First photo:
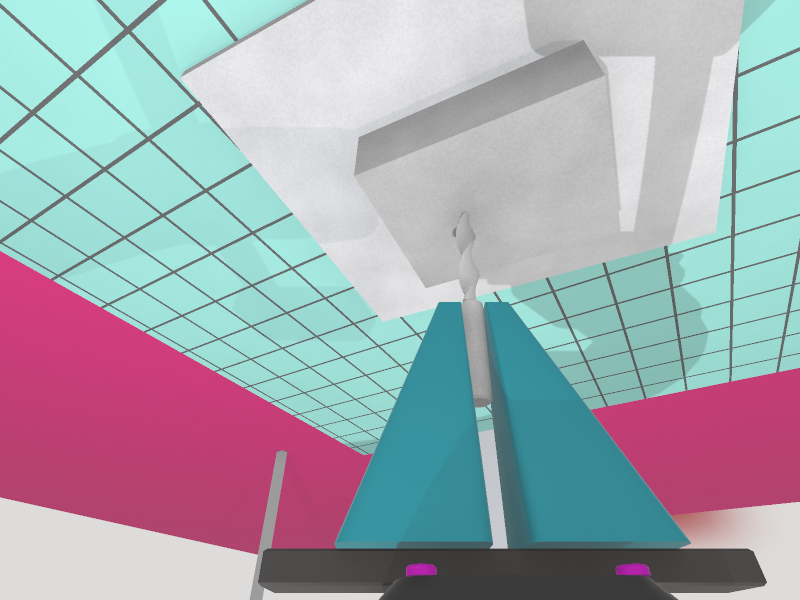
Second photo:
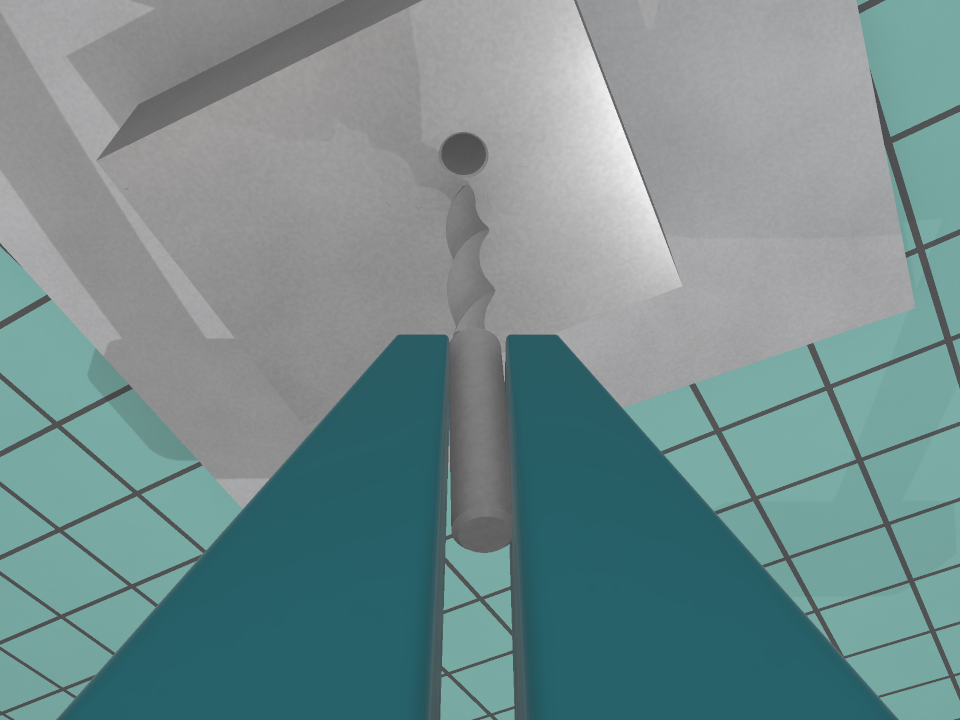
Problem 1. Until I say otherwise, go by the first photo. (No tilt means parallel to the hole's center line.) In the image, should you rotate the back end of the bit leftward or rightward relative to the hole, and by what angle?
Rightward, 2°

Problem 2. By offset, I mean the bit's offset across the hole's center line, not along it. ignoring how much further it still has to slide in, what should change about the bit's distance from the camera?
make it farther

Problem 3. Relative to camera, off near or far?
Near

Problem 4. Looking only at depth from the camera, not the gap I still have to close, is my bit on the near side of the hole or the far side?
It's on the near side.

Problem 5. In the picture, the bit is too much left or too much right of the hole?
Too much right

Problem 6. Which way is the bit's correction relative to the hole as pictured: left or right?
Left

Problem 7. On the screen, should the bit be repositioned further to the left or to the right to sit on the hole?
It should be repositioned further to the left.
